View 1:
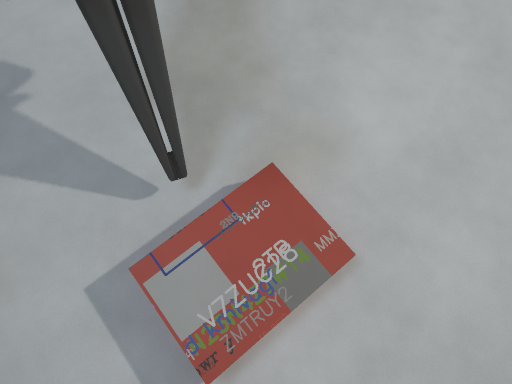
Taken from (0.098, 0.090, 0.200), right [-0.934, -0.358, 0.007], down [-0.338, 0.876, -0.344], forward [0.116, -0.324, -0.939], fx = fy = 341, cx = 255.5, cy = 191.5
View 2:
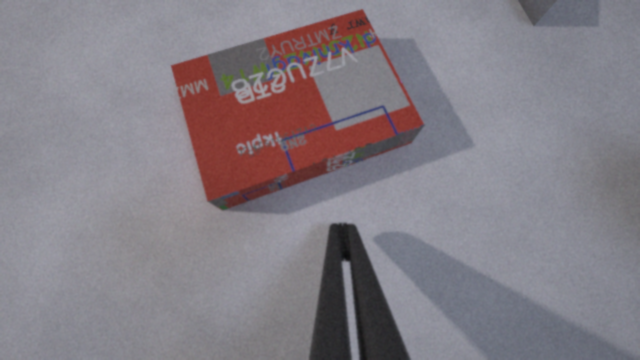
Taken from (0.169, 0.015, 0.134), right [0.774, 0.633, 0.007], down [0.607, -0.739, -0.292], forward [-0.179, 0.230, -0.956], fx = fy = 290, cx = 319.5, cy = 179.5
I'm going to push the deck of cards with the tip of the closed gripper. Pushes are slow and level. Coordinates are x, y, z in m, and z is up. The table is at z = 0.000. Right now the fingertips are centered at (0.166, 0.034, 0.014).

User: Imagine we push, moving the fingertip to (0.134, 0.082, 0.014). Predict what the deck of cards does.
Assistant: It slides, and turns counterclockwise by about 25° (seen from above).

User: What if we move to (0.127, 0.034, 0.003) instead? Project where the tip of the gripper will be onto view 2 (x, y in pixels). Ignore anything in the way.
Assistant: (275, 177)
